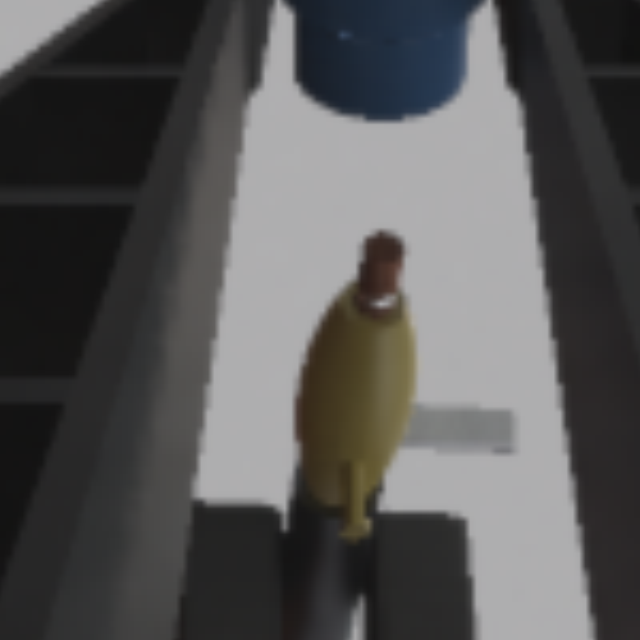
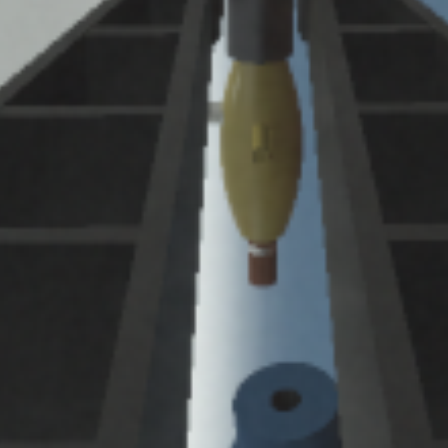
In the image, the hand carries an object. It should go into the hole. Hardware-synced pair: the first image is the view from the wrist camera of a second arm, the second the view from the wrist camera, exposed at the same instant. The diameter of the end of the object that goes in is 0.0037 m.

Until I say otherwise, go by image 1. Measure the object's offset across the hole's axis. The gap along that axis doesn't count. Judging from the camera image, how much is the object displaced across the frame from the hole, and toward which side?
0.9 mm toward the right
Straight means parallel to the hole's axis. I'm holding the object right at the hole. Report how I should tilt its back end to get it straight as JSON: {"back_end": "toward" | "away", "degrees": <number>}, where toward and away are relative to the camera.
{"back_end": "toward", "degrees": 7}
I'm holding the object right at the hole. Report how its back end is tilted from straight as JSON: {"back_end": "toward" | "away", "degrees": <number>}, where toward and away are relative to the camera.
{"back_end": "away", "degrees": 7}
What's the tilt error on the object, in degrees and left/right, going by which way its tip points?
7° right
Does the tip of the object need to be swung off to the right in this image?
No.
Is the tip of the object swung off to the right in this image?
Yes.
